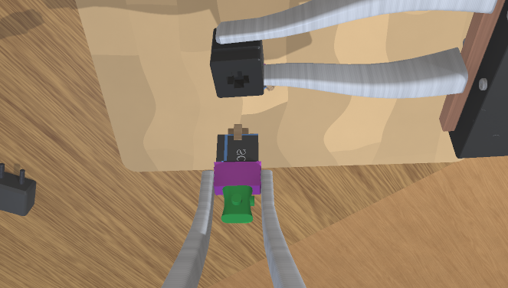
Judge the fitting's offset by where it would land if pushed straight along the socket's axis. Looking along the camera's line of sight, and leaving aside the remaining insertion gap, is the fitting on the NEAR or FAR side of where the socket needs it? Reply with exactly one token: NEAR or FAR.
FAR
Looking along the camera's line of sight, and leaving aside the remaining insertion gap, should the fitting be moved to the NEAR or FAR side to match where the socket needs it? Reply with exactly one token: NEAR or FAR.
NEAR
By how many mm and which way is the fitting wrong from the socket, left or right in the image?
1.2 mm right
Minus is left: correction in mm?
-1.2 mm
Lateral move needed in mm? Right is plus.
-1.2 mm
